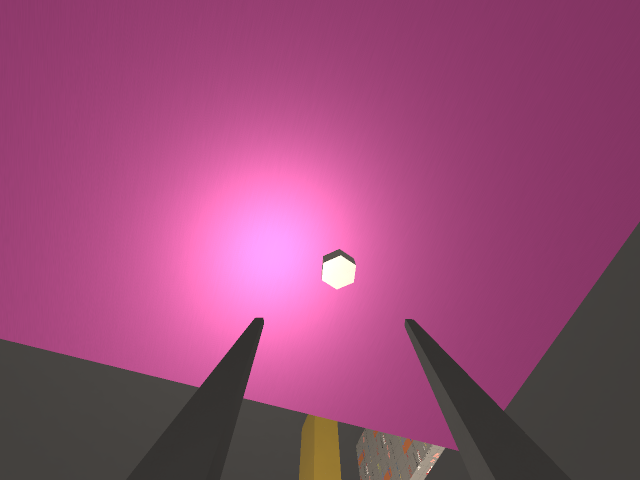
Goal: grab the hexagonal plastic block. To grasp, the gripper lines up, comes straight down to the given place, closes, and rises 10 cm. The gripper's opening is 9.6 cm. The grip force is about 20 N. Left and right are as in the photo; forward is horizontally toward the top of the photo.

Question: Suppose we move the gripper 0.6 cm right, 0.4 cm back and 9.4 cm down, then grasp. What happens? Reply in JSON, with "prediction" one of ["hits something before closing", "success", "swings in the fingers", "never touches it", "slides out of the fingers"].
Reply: {"prediction": "success"}

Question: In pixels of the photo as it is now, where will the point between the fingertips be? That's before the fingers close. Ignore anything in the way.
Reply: (334, 269)
